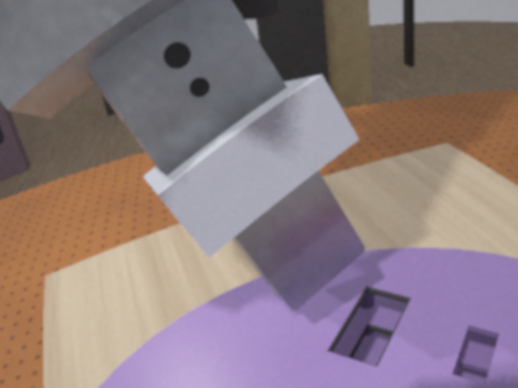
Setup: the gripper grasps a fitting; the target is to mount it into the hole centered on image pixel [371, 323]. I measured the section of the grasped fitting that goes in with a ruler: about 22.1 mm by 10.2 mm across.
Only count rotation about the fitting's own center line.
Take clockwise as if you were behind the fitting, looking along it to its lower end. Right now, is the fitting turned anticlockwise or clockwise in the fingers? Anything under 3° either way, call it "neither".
Clockwise
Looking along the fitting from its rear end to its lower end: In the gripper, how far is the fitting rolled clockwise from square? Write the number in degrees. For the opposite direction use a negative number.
33
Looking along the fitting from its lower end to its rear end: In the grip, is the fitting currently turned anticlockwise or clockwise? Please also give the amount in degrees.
Anticlockwise, 33°
